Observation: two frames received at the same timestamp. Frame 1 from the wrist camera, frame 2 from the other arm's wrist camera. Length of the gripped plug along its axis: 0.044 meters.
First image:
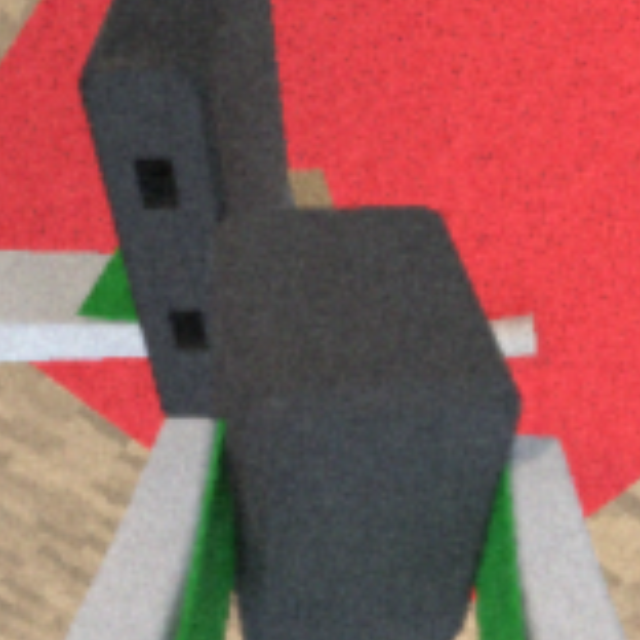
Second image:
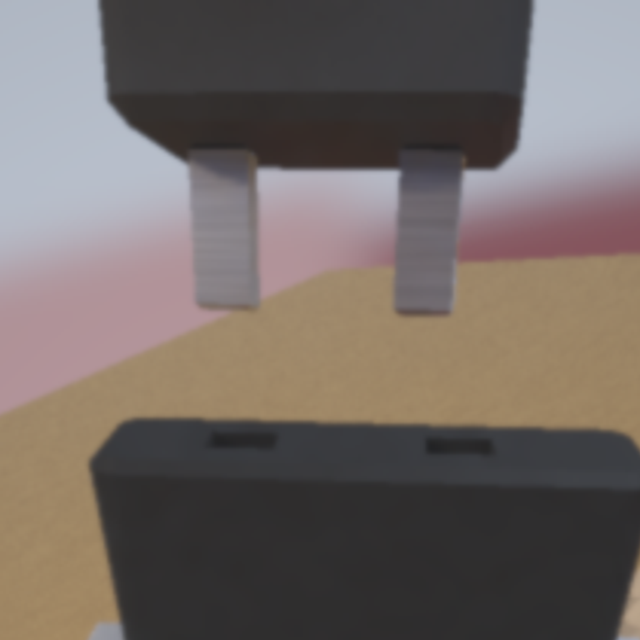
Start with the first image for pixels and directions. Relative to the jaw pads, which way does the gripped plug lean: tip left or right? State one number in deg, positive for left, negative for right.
+13
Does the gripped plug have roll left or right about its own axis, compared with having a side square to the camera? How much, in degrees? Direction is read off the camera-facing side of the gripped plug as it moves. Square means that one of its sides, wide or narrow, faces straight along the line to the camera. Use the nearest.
Right, 15 degrees
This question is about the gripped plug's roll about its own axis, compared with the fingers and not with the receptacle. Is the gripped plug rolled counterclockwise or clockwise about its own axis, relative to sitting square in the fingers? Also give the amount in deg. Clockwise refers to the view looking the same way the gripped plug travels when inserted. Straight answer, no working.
Clockwise, 3 degrees
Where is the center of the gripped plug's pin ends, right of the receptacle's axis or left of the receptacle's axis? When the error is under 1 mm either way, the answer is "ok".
Right
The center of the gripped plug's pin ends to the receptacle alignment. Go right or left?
Left
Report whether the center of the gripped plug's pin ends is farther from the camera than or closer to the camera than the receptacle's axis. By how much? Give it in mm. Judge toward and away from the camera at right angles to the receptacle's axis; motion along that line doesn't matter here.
Closer, 8 mm
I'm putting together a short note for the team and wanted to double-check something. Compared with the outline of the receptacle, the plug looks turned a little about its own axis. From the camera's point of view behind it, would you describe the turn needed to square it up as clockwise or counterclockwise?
Counterclockwise
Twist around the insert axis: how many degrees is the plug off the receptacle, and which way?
8°, clockwise
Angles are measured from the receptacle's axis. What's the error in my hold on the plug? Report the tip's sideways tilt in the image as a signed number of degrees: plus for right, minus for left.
-13°
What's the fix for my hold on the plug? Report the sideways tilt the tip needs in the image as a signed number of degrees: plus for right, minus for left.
13°
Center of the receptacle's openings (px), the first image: (173, 261)
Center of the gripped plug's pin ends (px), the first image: (298, 276)
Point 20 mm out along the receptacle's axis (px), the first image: (148, 363)
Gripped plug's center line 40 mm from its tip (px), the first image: (364, 522)
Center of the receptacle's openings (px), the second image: (351, 443)
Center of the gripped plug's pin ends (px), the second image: (324, 313)
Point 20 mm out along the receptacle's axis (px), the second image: (353, 206)
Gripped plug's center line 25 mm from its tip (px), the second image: (328, 23)
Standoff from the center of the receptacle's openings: 9 mm
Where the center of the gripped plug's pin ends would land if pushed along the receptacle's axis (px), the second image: (324, 393)
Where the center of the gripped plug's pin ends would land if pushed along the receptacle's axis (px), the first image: (303, 235)
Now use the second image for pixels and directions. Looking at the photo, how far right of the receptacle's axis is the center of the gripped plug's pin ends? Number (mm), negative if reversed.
-3
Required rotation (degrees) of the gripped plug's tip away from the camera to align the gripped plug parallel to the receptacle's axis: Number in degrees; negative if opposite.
+13
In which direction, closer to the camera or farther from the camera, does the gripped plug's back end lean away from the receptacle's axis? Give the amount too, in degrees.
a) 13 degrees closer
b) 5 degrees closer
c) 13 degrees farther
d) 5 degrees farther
c
